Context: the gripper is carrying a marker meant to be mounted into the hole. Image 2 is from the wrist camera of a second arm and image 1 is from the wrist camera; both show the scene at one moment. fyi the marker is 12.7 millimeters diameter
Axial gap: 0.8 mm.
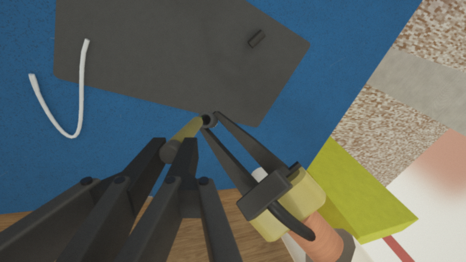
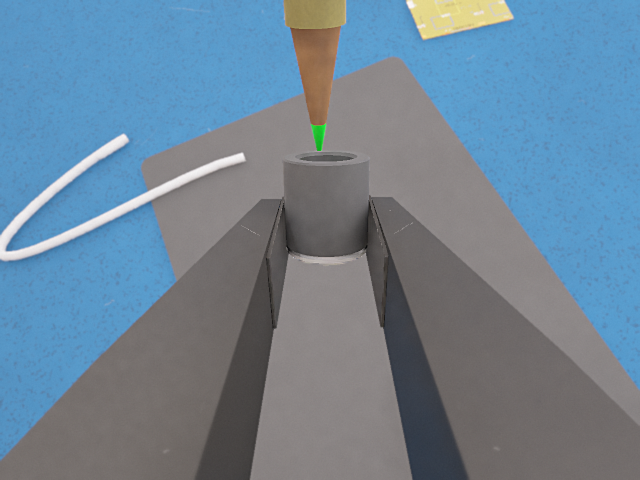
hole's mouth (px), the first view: (205, 119)
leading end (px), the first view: (201, 117)
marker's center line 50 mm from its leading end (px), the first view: (193, 126)
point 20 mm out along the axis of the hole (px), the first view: (199, 119)
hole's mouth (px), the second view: (326, 156)
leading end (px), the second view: (319, 150)
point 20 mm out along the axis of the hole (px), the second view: (325, 65)
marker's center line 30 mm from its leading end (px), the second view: (315, 14)
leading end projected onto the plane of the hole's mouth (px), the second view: (319, 153)
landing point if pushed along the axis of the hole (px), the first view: (201, 117)

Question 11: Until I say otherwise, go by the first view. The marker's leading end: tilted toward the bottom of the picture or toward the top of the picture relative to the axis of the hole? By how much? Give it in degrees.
up, 11 degrees

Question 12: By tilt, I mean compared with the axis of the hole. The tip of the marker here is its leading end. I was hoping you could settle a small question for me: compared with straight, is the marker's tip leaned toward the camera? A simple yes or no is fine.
No

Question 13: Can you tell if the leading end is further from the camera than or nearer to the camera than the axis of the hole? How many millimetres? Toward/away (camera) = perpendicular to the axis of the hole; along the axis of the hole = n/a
further, 5.0 mm

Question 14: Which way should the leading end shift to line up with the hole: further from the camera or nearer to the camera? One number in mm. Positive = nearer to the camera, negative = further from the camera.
5.0

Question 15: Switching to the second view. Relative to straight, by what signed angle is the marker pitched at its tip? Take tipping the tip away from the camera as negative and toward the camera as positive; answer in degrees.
-17°

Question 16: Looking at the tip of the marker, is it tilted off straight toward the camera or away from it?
Away
